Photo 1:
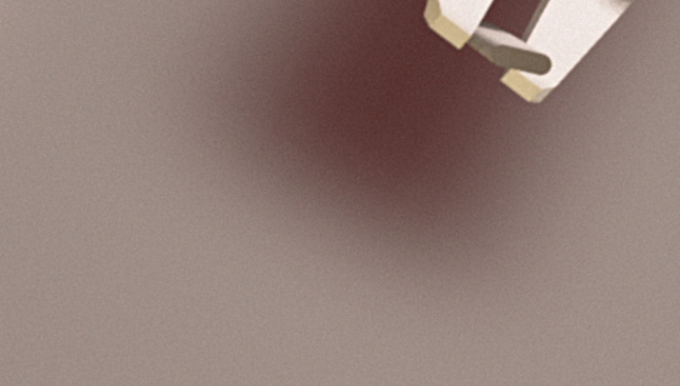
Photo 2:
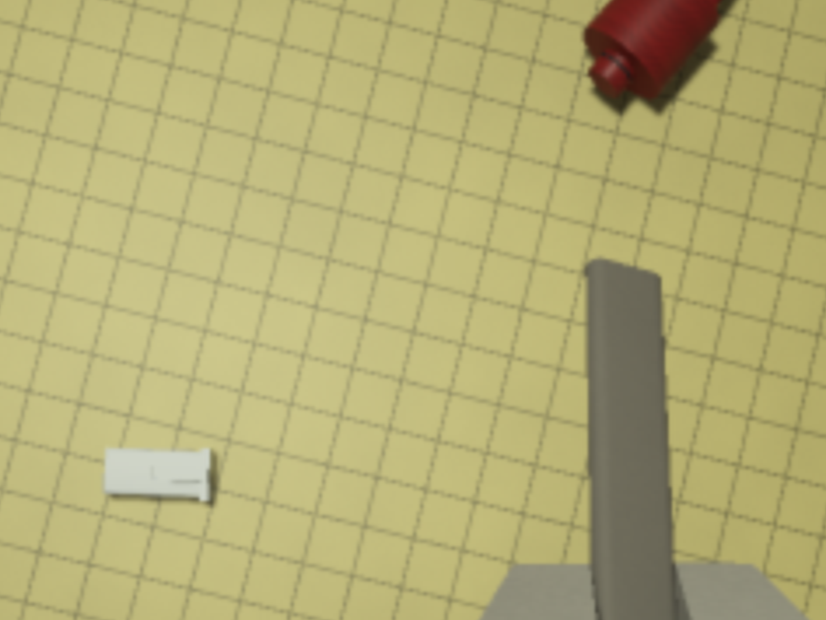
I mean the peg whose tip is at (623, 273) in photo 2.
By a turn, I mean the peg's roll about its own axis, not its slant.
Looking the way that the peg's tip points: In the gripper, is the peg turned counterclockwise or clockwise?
clockwise
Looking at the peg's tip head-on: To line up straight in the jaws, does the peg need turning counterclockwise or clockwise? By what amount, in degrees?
clockwise, 24 degrees
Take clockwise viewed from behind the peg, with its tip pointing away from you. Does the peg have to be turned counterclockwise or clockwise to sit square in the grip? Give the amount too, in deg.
counterclockwise, 24 degrees
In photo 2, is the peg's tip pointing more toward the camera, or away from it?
away
